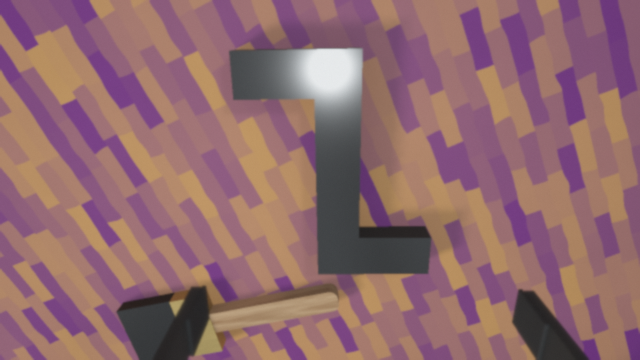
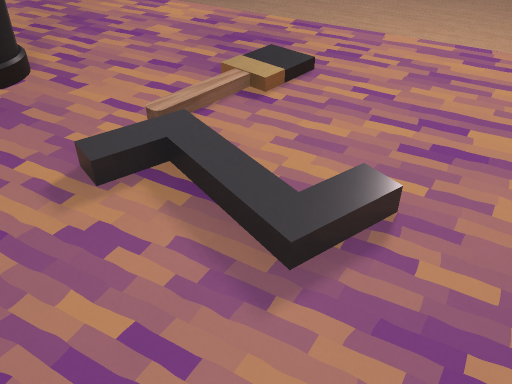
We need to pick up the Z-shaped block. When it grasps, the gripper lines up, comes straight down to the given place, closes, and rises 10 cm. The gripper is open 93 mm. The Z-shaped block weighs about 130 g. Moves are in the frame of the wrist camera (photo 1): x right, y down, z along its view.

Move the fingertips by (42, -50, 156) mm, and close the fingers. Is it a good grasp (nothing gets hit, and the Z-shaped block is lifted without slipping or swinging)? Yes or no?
No

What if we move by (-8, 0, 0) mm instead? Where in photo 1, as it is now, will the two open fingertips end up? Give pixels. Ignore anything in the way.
(181, 301) and (487, 305)

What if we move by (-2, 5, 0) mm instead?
(201, 317) and (507, 321)

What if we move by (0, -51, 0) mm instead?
(208, 135) and (514, 137)

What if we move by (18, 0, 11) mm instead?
(271, 292) and (554, 295)

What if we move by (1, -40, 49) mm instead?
(242, 172) and (461, 174)

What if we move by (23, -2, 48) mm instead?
(293, 263) and (514, 266)

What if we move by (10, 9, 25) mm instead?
(254, 305) and (510, 308)

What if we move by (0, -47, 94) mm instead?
(256, 161) and (429, 162)
